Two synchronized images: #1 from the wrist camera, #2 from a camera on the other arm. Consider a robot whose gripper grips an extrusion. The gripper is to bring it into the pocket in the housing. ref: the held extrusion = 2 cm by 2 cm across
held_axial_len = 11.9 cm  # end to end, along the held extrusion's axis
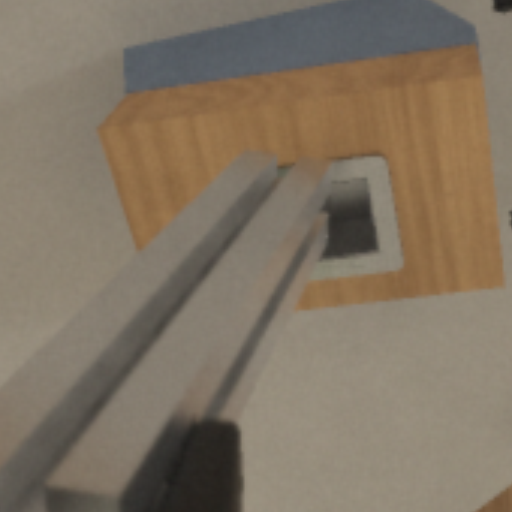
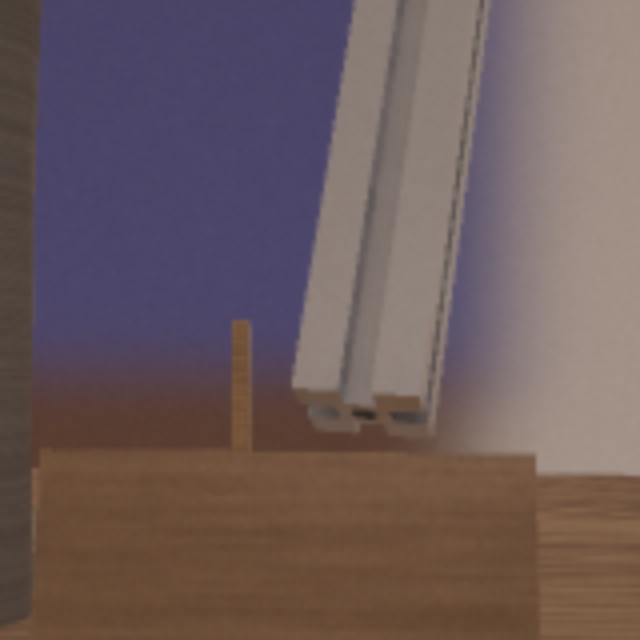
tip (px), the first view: [286, 197]
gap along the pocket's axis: 15.0 mm

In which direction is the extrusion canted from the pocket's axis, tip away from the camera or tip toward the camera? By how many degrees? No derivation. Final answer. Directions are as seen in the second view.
toward, 4°

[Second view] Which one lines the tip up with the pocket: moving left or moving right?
left

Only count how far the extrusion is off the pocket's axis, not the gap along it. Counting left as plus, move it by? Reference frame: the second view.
15.1 mm
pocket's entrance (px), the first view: [331, 222]
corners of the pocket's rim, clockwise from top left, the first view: [283, 191], [364, 180], [378, 252], [300, 261]

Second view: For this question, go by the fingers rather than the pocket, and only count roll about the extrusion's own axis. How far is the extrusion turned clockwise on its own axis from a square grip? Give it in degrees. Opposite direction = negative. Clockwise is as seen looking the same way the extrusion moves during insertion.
3
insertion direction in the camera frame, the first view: [0.03, -0.48, 0.88]
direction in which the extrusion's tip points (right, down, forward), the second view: [-0.15, 0.96, -0.24]
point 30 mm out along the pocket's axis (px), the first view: [319, 285]
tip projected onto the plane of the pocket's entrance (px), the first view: [295, 169]
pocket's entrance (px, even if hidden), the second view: [267, 498]

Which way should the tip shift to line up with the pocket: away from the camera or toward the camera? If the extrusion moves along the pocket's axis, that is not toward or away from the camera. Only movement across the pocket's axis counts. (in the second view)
toward

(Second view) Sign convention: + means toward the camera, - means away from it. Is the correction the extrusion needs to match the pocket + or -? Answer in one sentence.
The correction is +.
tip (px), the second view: [364, 414]
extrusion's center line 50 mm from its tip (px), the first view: [223, 286]

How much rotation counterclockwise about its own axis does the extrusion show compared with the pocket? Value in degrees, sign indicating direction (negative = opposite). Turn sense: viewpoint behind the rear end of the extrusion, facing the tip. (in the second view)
-14

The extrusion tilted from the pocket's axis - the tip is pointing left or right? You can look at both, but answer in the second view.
left
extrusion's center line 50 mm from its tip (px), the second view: [404, 140]
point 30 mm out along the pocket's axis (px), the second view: [270, 311]
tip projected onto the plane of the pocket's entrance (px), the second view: [364, 506]

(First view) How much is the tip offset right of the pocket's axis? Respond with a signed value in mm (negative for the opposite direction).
-11.7
